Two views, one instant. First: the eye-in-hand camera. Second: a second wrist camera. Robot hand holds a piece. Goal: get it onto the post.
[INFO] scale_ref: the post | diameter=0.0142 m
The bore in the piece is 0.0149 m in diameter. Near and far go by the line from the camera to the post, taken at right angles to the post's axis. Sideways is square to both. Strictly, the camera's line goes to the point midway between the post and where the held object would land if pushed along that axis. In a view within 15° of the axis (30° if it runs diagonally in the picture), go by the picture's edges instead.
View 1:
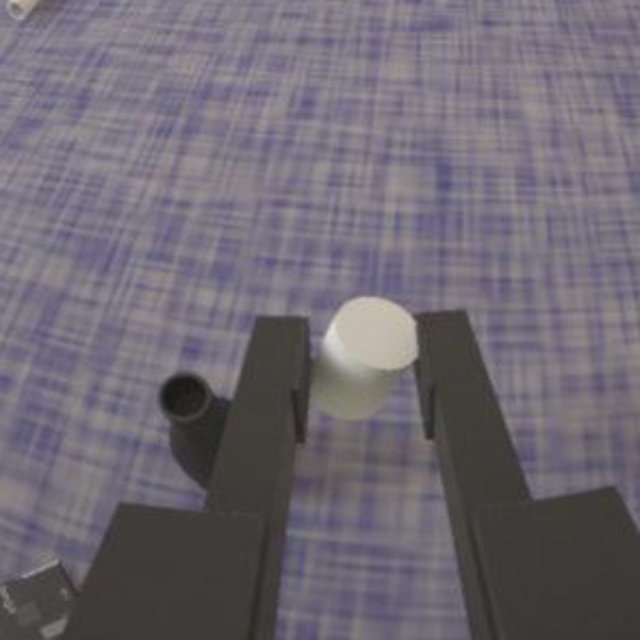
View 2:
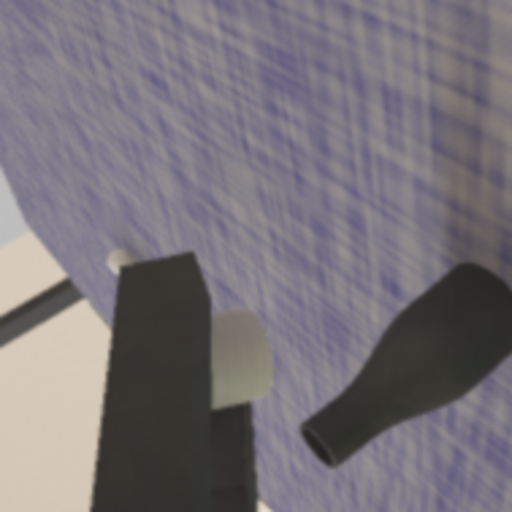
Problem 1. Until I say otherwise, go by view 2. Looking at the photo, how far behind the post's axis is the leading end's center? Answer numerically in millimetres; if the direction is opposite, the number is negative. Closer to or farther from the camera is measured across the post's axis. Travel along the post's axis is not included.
-31

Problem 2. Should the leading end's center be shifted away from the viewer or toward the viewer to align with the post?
away

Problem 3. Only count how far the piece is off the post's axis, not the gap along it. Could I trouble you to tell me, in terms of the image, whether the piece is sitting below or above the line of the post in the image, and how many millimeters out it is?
Above, 26 mm

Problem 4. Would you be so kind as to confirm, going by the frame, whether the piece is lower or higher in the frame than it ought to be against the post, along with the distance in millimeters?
Higher, 26 mm

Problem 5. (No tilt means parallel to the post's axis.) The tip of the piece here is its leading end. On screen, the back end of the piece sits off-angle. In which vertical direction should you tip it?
Down
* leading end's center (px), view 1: (344, 385)
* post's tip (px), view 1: (184, 396)
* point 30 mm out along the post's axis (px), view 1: (151, 347)
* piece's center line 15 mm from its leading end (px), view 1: (365, 353)
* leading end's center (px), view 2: (252, 352)
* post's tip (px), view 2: (316, 447)
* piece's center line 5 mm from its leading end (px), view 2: (230, 357)
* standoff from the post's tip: 7 mm
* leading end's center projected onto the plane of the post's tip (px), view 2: (278, 333)
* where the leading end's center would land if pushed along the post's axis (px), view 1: (345, 395)
